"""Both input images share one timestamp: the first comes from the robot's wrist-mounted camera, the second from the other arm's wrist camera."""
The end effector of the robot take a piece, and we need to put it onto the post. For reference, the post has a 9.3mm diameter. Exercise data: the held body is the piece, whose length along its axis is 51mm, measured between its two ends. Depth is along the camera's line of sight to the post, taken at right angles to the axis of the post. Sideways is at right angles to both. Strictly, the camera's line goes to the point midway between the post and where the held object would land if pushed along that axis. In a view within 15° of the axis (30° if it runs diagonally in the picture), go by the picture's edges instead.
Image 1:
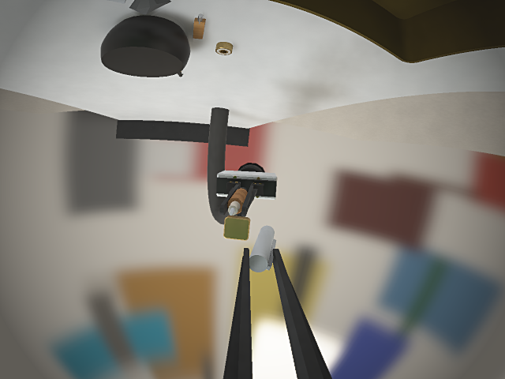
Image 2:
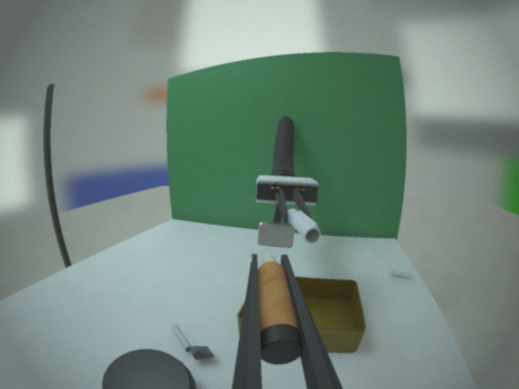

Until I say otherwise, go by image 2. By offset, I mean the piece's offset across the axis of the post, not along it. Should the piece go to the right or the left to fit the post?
It should go to the left.

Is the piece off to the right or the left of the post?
It's off to the right.

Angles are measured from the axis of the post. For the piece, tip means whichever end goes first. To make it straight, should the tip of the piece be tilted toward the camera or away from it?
The tip should be tilted 3° toward the camera.

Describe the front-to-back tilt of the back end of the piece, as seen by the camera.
Leaning toward the camera

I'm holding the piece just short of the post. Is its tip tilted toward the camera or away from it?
Away from the camera.

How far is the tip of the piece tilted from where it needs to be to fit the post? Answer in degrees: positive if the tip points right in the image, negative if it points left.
+6°
